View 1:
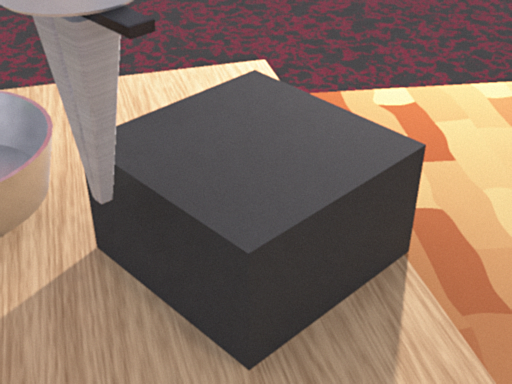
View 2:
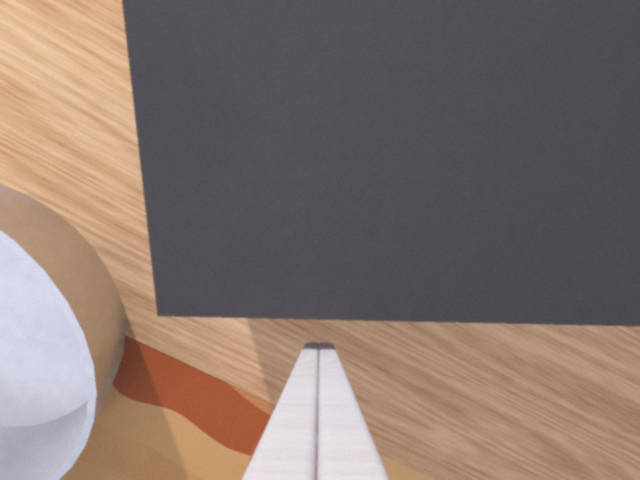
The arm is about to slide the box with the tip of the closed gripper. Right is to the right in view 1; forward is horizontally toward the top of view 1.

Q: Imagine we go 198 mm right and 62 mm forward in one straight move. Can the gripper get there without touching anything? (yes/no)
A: no
